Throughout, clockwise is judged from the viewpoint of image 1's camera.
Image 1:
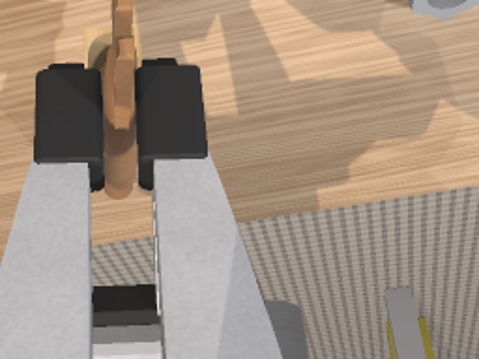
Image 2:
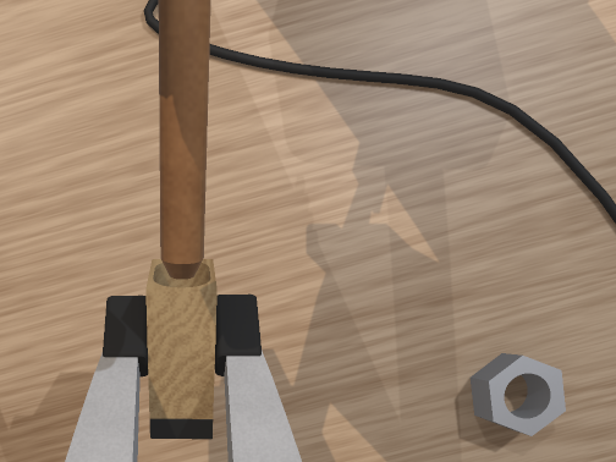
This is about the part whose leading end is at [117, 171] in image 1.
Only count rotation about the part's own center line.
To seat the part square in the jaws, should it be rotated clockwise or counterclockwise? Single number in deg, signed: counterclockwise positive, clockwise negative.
0

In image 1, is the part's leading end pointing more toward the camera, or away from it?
Away
